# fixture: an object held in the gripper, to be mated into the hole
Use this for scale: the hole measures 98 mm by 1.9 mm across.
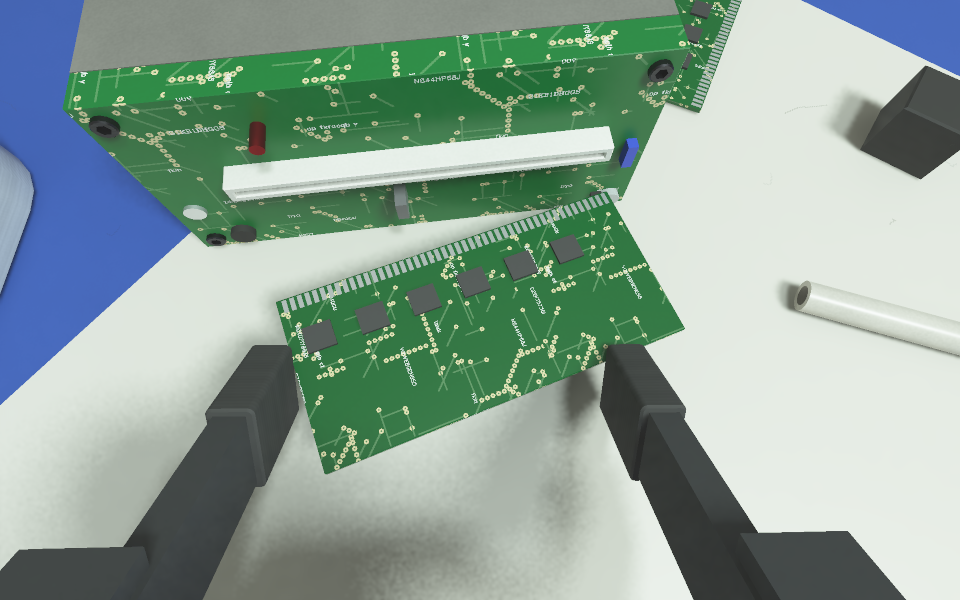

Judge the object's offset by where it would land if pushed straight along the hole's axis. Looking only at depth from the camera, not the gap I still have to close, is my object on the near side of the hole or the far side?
It's on the far side.
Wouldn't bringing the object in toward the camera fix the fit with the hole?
Yes
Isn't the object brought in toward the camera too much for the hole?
No
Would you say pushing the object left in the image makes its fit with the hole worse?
No
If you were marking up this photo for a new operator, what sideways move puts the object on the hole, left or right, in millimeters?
Left, 6 mm
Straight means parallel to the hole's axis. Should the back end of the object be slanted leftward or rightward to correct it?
It should be slanted leftward.
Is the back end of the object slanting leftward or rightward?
It slants rightward.
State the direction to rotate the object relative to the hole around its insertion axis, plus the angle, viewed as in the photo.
counterclockwise, 3°
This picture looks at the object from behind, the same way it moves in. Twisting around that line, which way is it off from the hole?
Clockwise.
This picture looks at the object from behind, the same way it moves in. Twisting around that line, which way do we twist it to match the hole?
Counterclockwise.
